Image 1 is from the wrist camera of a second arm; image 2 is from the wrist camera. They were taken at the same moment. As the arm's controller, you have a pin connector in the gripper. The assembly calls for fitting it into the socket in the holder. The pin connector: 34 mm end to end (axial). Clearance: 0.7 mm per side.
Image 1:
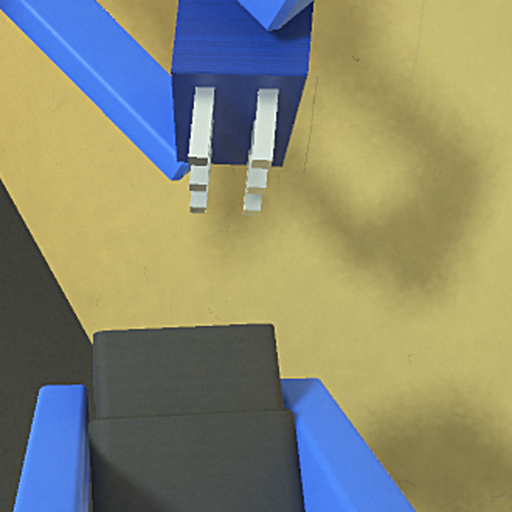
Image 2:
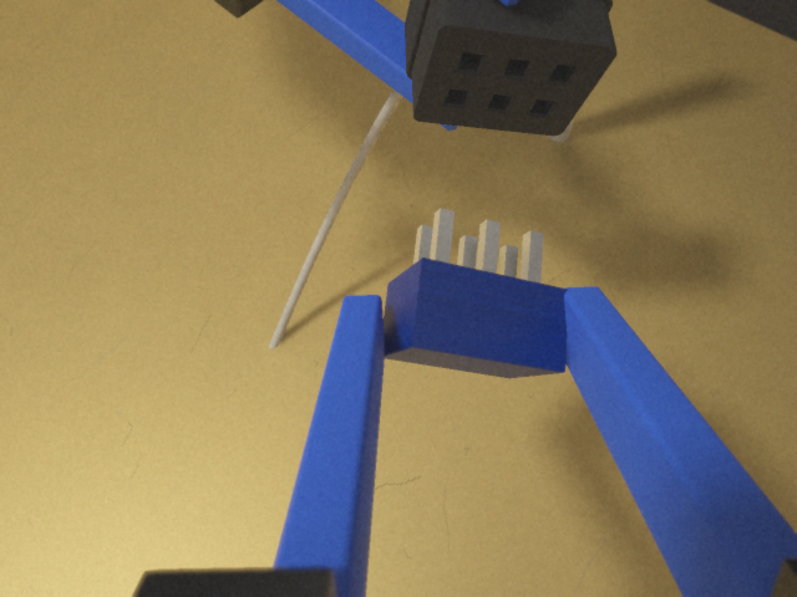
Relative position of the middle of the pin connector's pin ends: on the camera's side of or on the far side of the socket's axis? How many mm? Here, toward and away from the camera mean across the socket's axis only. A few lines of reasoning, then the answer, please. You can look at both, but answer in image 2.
Image 2: leading end at (478, 231), socket at (508, 87)
Image 1: leading end at (226, 189), socket at (171, 360)
Let g be the gap along the axis, d the offset away from image 2's camera, and s the offset to the right in image 2
s ≈ -11.0 mm
In image 2 it looks 32.1 mm out along the axis: 0.74 g + 0.67 d + 0.03 s = 32.1
In image 1 it looks 34.7 mm out along the axis: 0.97 g - 0.13 d - 0.22 s = 34.7
Solving: g = 34.6 mm, d = 10.1 mm
Answer: 10.1 mm to the far side
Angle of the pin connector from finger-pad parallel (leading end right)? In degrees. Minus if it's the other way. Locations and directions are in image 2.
8
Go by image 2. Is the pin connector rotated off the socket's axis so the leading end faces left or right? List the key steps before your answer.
Leading end at (478, 231)
30 mm back along its center line: (468, 348)
If it were straight, that would be at (488, 344)
The difference has a component of 21.3 px left
At about 4.28 px/mm, that's 21.3 / 4.28 = 5.0 mm
Its back end leans asin(5.0 / 30) = 10° that way, so its leading end points right
Answer: Right
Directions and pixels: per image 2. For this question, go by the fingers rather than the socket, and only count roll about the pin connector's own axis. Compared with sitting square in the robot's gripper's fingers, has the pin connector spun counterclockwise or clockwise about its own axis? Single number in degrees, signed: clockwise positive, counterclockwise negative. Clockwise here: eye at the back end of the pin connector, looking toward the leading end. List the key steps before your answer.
Across its leading end, its midline runs from (428, 218) to (526, 242)
Square in the fingers, that would run from (424, 226) to (534, 236)
So it's rolled about 21° clockwise
Answer: 21
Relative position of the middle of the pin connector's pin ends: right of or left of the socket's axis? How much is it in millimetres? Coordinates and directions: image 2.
11.0 mm left
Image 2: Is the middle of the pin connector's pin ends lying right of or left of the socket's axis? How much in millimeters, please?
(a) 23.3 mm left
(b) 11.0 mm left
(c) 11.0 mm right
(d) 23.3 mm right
b
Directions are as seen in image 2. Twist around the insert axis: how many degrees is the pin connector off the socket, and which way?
8°, clockwise
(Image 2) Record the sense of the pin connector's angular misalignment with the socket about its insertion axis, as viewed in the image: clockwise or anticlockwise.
clockwise
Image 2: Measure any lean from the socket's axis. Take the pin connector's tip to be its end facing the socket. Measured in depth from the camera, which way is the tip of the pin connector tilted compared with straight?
Toward the camera
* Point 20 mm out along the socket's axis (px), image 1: (164, 269)
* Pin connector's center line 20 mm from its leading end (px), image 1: (235, 100)
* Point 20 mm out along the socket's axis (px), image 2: (516, 152)
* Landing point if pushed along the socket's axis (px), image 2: (469, 121)
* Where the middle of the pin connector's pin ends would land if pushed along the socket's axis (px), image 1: (244, 348)
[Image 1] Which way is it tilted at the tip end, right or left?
left
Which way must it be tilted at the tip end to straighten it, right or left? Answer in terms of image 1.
right
